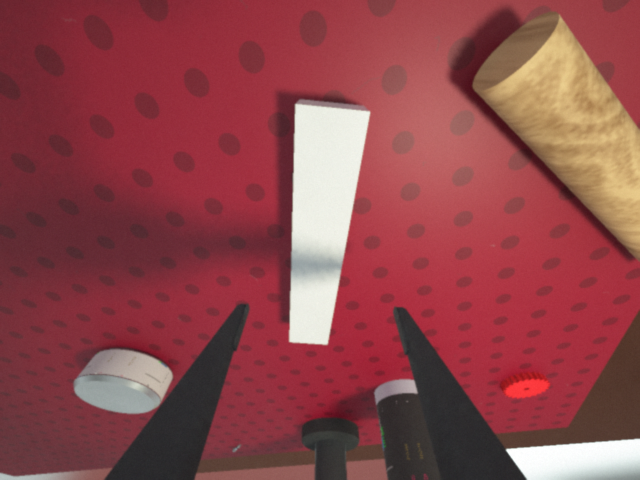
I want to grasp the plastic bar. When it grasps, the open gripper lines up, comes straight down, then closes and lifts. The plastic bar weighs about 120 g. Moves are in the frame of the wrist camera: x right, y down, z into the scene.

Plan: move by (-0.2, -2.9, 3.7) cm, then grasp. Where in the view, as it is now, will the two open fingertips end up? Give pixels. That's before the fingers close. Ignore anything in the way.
(261, 251) and (374, 253)

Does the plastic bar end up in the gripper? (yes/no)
yes

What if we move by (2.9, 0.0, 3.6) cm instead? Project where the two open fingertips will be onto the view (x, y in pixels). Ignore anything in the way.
(305, 292) and (419, 294)

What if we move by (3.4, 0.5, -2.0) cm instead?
(307, 329) and (478, 332)

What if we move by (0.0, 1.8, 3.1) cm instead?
(262, 320) and (379, 322)

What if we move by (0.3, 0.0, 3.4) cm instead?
(268, 292) and (383, 295)

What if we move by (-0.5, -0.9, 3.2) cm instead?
(256, 280) and (372, 282)

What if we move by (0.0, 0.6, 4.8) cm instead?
(267, 296) and (373, 298)

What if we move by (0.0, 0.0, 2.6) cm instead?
(260, 295) and (381, 297)
